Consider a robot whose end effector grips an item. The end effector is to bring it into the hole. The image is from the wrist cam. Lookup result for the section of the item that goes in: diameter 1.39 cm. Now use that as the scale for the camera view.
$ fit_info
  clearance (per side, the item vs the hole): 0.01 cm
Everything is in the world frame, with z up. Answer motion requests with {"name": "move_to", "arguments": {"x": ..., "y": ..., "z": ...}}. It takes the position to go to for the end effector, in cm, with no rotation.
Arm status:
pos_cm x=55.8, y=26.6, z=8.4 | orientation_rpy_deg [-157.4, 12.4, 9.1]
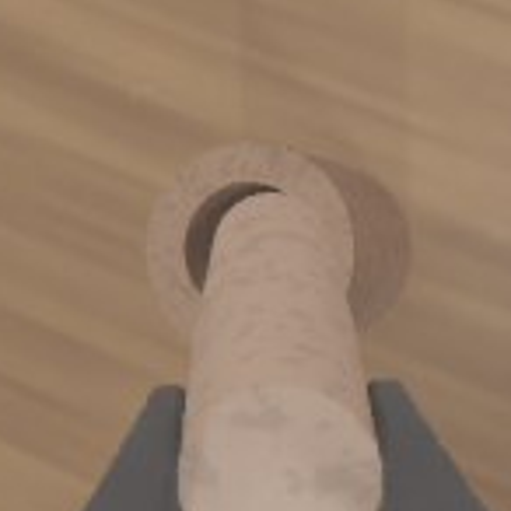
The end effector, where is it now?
x=55.8, y=26.6, z=8.4
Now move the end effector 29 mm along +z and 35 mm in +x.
{"name": "move_to", "arguments": {"x": 59.3, "y": 26.6, "z": 11.3}}
